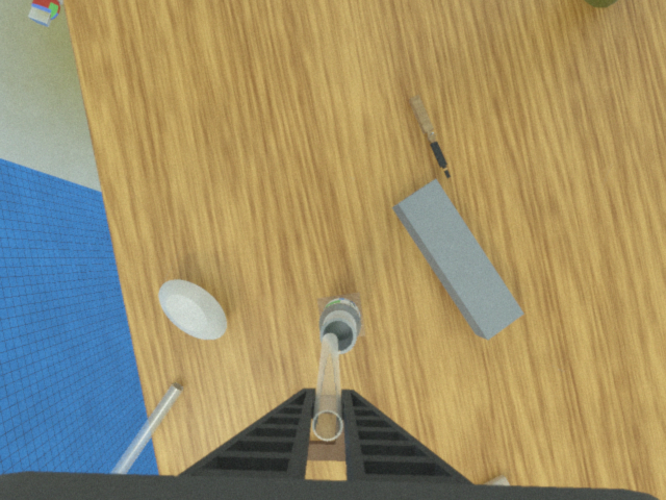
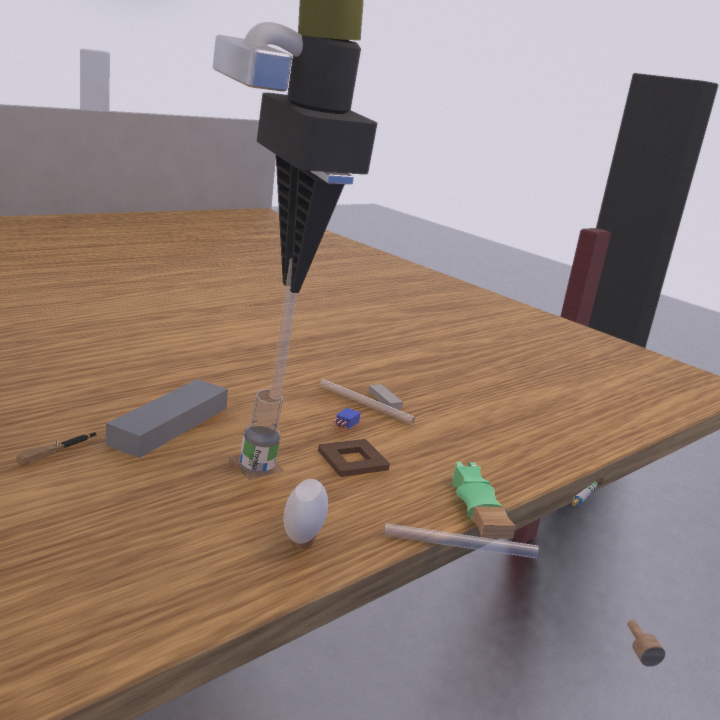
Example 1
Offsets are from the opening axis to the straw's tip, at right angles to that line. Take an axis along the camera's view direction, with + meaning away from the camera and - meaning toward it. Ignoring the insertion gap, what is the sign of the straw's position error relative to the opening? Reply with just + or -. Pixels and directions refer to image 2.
-
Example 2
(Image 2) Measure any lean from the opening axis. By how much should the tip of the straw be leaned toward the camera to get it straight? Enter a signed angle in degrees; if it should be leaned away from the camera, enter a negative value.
-2°
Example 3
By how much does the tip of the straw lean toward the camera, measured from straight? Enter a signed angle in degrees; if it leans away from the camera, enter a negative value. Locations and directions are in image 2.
2°
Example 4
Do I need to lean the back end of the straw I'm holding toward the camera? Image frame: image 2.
Yes.
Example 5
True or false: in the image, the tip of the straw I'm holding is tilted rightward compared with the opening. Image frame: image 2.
True
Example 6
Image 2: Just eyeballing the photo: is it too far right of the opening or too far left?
It's too far right.
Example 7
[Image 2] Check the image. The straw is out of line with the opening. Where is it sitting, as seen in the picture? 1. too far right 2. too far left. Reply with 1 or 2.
1
